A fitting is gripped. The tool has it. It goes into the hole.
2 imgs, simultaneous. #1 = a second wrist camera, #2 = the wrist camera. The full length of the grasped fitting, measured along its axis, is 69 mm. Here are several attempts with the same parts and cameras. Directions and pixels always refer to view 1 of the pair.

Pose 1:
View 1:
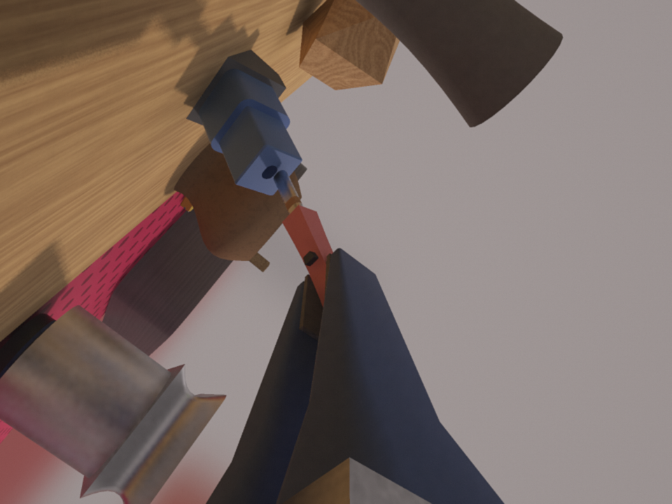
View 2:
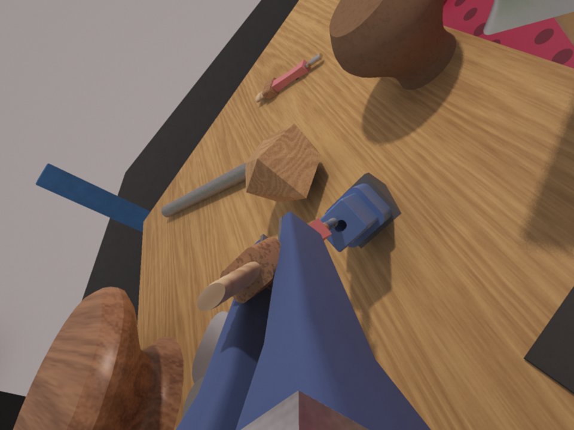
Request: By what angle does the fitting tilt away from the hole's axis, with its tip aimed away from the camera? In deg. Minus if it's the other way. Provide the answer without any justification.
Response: 0
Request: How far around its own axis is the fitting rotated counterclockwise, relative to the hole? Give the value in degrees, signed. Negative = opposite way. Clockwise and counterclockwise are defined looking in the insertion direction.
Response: -2
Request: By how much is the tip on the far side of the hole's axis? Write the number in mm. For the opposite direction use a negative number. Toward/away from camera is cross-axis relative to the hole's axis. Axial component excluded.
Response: 1.4
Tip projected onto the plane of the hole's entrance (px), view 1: [278, 172]

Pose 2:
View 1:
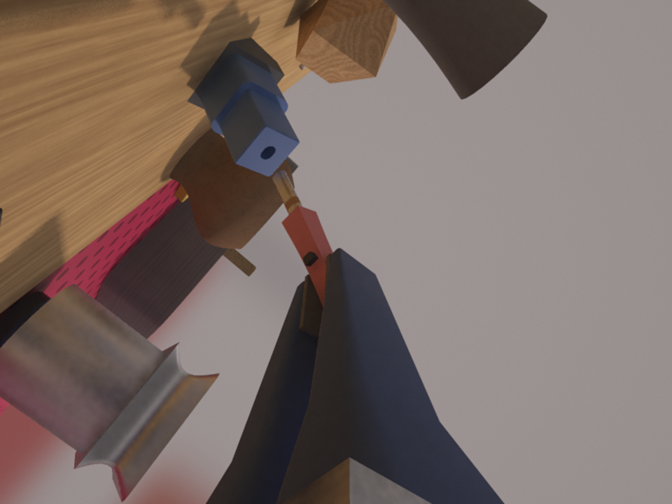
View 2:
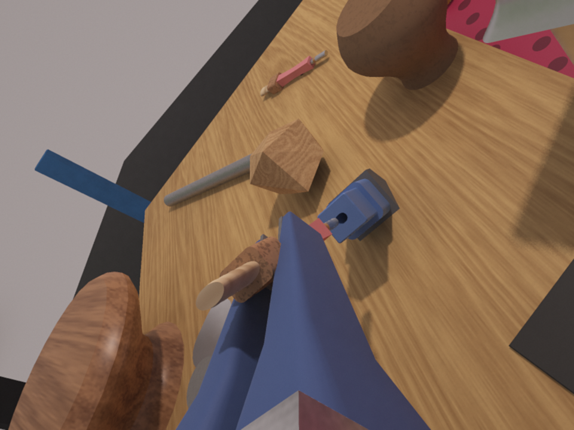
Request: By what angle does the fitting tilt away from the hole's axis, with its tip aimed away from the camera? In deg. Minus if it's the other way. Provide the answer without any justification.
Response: 0
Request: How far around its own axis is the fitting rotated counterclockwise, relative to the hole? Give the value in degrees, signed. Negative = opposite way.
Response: 0
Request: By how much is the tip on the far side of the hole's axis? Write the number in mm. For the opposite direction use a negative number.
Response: 0.0
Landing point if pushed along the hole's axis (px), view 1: [268, 152]

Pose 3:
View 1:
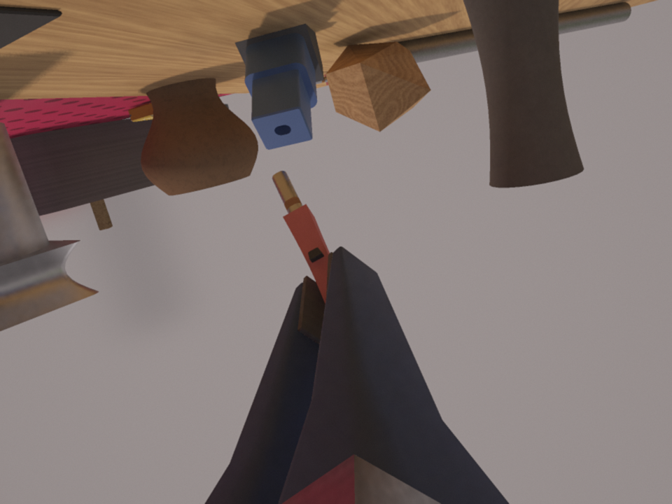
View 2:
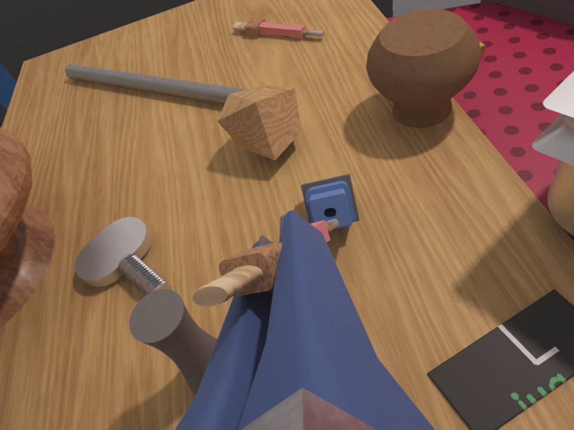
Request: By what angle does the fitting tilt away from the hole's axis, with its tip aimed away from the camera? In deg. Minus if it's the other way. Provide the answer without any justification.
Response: 4
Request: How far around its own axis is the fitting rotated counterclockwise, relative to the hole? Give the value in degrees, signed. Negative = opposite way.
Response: 4
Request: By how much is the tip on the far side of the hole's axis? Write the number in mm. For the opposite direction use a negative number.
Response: -0.9
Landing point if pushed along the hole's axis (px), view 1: [278, 127]
